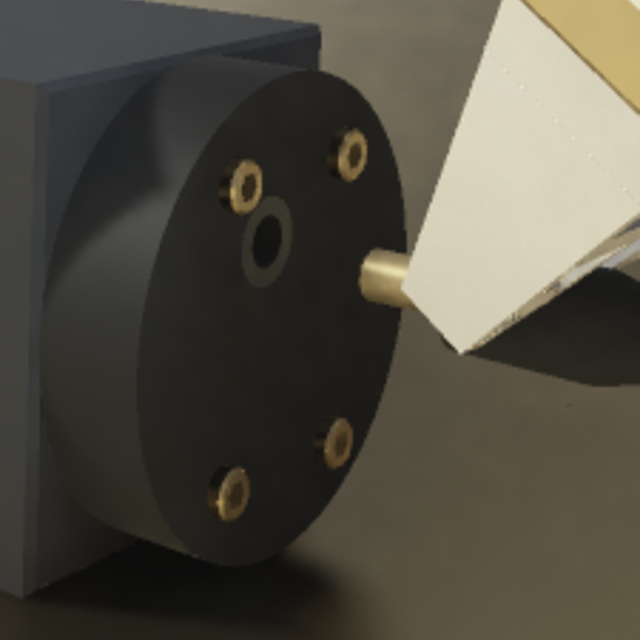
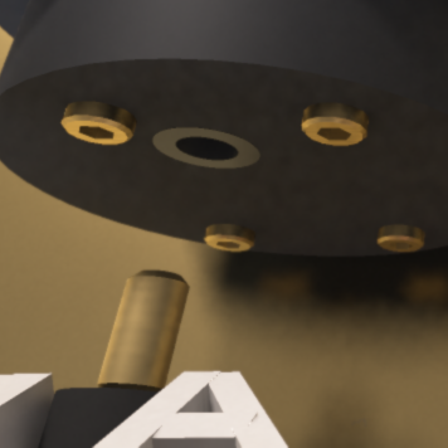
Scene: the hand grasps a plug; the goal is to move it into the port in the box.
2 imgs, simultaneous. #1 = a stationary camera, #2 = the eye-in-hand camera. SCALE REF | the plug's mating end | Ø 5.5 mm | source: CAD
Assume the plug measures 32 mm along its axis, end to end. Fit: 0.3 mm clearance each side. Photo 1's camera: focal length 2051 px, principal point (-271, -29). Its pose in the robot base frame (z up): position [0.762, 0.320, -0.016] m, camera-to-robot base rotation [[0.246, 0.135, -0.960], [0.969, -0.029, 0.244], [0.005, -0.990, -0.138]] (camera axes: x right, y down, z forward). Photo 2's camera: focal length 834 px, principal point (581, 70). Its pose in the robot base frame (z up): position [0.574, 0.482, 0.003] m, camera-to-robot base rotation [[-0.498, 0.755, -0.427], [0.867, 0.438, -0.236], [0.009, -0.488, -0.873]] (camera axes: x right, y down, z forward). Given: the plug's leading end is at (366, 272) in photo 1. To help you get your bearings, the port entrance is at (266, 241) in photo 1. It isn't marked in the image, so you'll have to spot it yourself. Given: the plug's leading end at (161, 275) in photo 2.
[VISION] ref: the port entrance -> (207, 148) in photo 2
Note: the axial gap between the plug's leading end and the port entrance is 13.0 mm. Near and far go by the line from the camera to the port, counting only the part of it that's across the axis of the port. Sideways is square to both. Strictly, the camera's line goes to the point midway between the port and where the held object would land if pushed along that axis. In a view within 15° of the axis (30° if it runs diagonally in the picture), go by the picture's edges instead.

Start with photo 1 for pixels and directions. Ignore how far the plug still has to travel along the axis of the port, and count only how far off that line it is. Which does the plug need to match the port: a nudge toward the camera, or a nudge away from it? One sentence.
It needs a nudge away from the camera.
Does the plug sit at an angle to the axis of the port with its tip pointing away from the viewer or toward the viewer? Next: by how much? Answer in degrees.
Away, 1 degree
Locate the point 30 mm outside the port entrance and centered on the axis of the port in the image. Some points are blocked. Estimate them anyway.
(530, 300)
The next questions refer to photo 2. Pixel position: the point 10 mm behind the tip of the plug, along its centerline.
(131, 385)
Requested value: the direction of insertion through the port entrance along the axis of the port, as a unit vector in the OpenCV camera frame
[0.00, -0.87, 0.49]
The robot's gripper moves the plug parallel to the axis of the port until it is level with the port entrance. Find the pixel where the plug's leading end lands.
(192, 149)
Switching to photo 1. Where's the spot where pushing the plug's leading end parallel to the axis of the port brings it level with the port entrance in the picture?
(258, 248)
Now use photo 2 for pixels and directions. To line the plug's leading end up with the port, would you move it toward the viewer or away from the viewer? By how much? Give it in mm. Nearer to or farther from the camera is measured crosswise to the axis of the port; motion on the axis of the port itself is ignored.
Toward, 1.1 mm
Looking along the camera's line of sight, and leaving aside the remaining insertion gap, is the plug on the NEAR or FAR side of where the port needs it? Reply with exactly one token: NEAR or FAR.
FAR
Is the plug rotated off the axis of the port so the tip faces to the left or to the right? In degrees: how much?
Right, 1 degree
